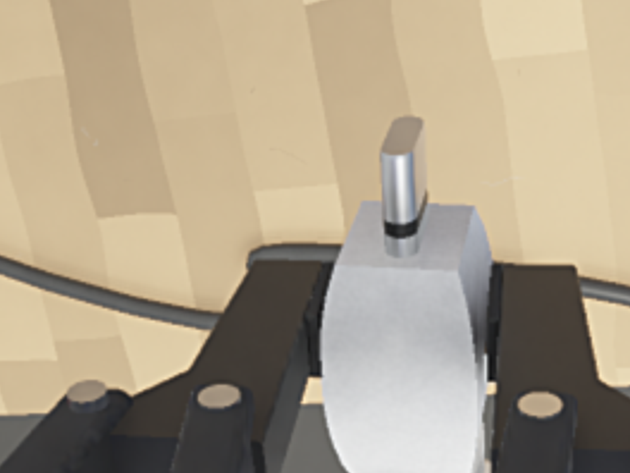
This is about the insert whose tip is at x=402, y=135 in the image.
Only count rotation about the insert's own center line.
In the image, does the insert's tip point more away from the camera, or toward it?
toward
